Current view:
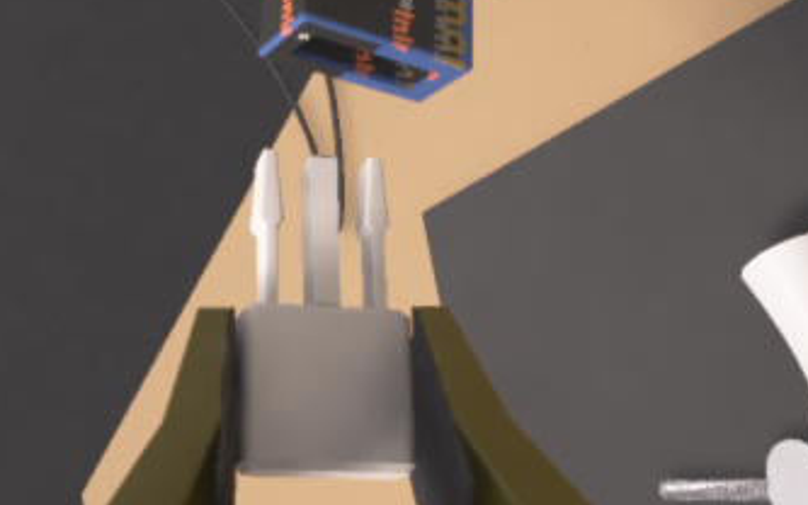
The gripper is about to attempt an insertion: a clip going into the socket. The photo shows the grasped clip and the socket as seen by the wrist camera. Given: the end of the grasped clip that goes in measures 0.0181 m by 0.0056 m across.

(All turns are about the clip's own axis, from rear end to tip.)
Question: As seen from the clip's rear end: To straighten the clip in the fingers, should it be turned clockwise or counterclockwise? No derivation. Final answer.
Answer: counterclockwise
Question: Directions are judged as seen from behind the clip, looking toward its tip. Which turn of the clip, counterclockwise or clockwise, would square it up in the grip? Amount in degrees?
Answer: counterclockwise, 11.4°
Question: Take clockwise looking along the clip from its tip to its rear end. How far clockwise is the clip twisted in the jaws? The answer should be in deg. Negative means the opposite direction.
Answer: -11.4
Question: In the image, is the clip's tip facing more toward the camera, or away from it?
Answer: away
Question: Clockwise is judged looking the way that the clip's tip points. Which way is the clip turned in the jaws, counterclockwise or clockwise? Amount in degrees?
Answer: clockwise, 11.4°
